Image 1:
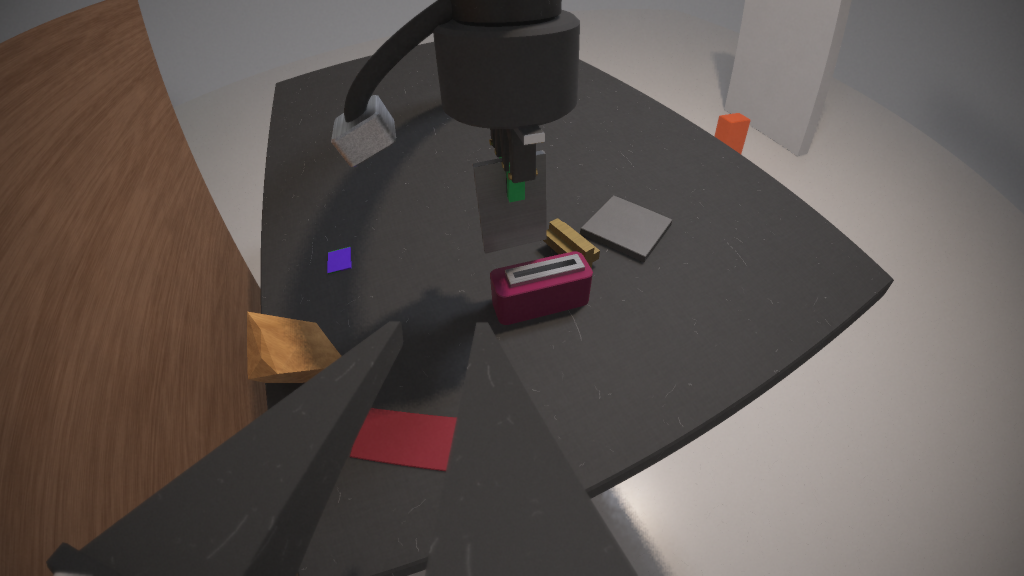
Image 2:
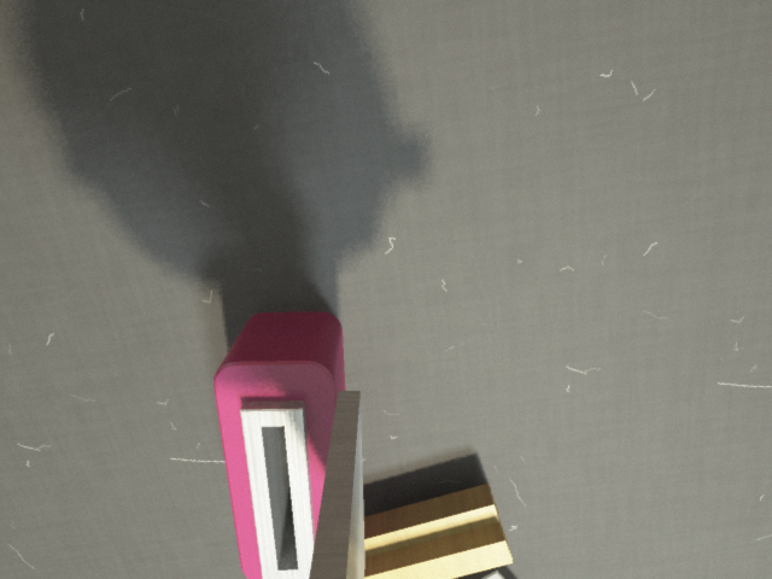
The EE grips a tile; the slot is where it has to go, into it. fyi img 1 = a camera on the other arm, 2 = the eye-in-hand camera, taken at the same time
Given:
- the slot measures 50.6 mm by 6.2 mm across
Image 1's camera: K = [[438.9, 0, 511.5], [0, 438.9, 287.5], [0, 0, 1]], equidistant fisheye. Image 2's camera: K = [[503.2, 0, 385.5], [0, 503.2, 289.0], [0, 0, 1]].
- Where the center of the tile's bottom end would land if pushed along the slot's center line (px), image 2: (354, 449)
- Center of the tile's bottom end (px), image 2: (352, 479)
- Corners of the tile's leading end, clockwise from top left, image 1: (483, 249), (544, 235), (546, 239), (485, 253)
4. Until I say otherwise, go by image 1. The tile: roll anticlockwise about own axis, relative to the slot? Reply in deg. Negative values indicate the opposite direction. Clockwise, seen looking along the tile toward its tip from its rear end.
0
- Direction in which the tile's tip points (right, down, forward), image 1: [0.06, 0.68, 0.73]
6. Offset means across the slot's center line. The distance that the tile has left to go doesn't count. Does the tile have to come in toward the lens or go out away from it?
in
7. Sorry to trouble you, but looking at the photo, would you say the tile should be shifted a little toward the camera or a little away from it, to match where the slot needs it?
toward
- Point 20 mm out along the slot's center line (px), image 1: (545, 248)
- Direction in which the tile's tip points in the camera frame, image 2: [-0.01, -0.32, 0.95]
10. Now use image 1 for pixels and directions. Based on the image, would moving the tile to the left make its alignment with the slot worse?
Yes
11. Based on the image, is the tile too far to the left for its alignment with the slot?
Yes
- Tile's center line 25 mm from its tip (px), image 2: (345, 564)
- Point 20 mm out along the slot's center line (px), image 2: (265, 564)
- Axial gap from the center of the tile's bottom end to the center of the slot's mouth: 11 mm
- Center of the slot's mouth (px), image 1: (545, 268)
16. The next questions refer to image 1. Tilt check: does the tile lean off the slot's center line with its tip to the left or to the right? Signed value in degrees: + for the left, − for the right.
-1
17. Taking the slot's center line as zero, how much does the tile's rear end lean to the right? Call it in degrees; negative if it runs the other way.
-1
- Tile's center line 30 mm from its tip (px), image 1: (513, 214)
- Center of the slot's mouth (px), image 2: (280, 502)
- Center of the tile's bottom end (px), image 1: (515, 244)
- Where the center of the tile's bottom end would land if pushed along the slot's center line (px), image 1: (515, 255)
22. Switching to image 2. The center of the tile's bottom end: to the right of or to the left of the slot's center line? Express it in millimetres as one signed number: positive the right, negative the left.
17
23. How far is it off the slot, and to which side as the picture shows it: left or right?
17 mm to the right
